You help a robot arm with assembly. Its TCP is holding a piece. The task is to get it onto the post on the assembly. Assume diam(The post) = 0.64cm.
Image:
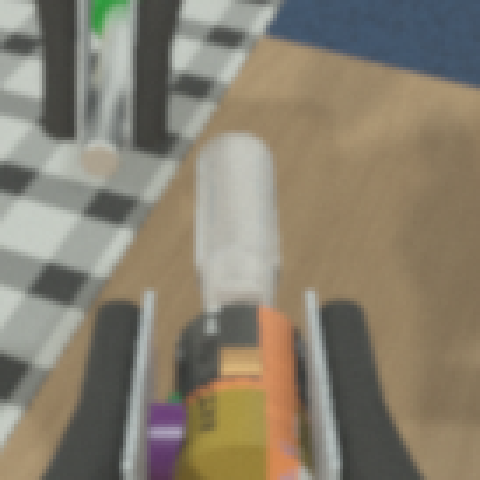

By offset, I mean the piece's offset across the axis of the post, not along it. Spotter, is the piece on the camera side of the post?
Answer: Yes

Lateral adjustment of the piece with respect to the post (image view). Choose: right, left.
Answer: Left

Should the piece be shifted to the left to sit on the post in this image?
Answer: Yes

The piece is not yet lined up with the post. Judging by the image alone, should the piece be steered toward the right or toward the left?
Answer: Toward the left
